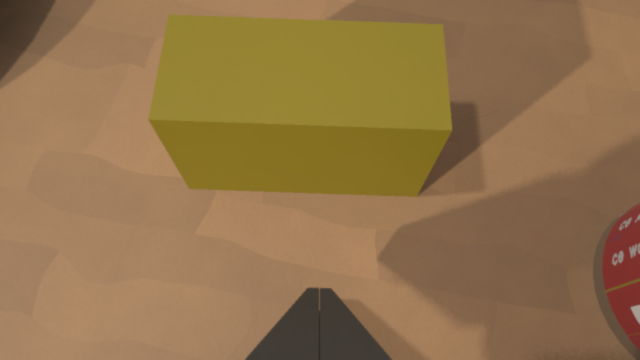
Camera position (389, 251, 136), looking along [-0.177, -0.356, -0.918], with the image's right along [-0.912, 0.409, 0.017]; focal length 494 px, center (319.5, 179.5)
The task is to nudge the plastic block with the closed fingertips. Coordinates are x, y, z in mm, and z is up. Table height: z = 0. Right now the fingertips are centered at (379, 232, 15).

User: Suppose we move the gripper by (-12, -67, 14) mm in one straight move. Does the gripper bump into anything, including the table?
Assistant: Yes
